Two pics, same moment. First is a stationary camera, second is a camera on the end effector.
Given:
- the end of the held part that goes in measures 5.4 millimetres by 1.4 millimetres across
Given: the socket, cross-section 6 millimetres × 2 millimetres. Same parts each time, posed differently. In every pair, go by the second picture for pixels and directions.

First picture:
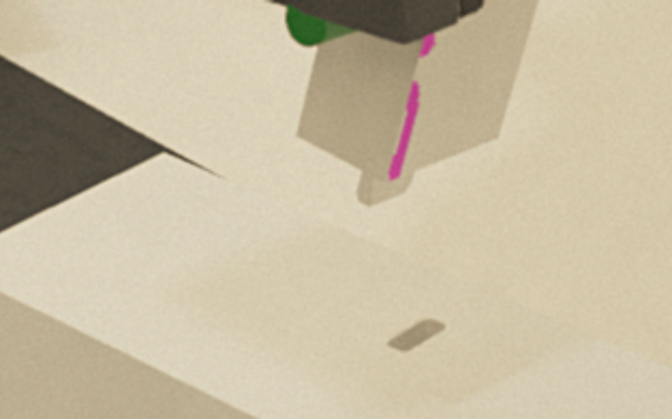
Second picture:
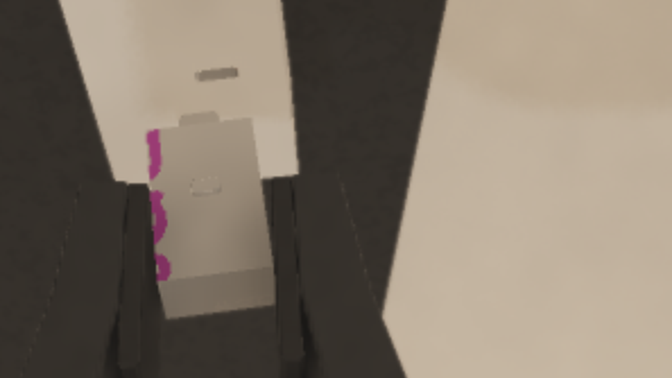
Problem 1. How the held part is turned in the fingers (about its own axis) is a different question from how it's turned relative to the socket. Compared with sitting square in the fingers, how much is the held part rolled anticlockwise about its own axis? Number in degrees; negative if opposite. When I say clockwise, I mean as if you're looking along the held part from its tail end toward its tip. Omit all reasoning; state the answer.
2
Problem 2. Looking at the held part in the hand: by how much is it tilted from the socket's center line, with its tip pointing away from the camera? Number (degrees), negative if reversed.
-4
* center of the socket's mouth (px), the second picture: (217, 75)
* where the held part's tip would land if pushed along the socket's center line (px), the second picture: (198, 57)

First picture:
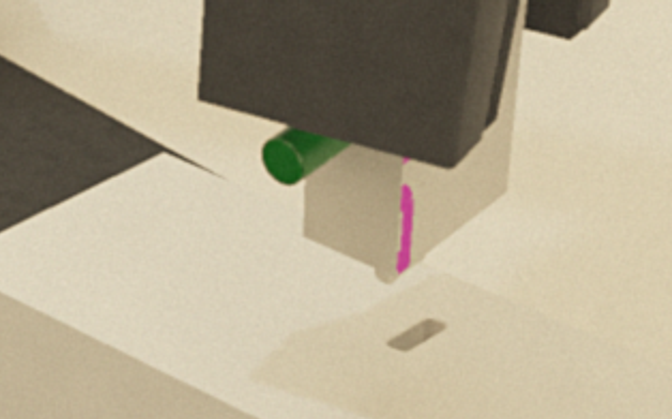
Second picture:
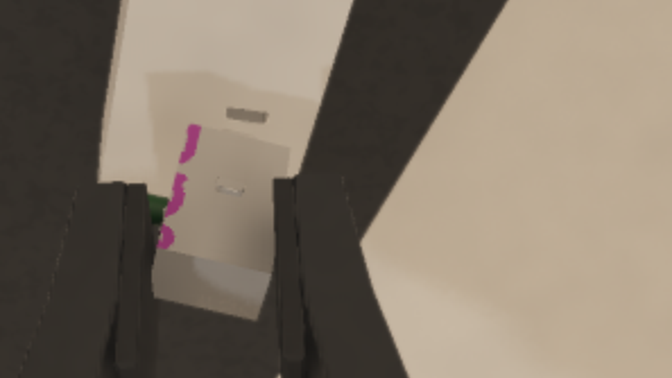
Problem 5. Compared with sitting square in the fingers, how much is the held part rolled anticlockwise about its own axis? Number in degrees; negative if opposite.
-14
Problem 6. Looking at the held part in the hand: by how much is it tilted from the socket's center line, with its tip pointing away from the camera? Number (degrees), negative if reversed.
2
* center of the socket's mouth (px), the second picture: (246, 116)
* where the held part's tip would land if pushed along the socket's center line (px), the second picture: (237, 107)

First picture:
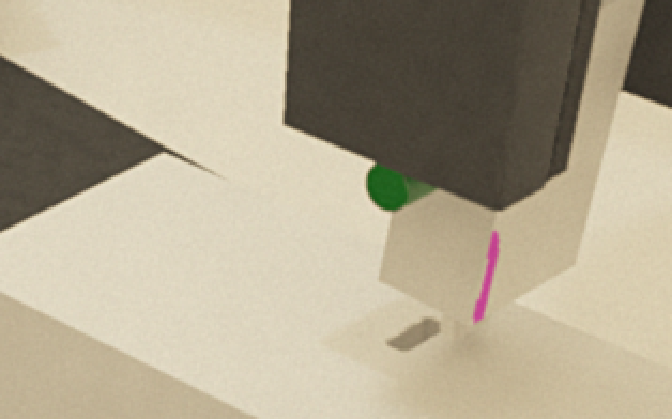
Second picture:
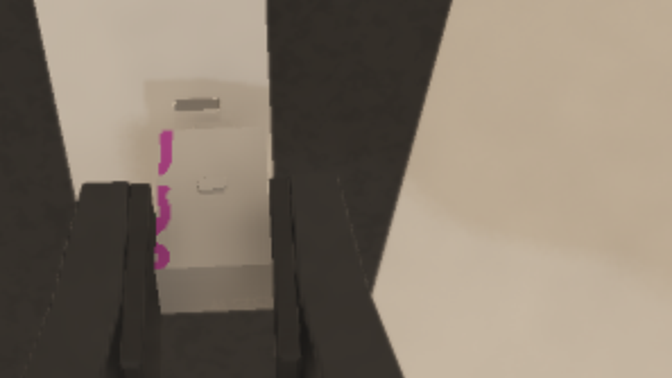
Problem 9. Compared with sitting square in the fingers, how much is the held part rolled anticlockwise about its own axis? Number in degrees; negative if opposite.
0
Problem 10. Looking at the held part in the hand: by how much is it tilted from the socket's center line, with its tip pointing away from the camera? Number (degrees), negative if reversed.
-2
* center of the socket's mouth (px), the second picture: (197, 105)
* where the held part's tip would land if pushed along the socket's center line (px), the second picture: (213, 121)
